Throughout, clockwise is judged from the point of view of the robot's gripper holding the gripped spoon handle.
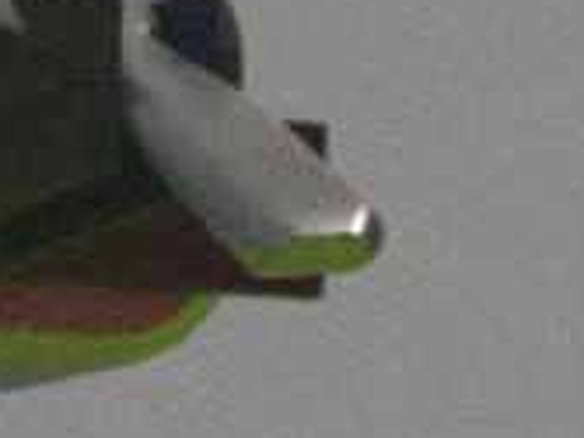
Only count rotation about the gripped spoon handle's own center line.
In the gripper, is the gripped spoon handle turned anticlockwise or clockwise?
Clockwise

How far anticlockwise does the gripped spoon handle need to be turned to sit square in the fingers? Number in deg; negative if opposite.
8
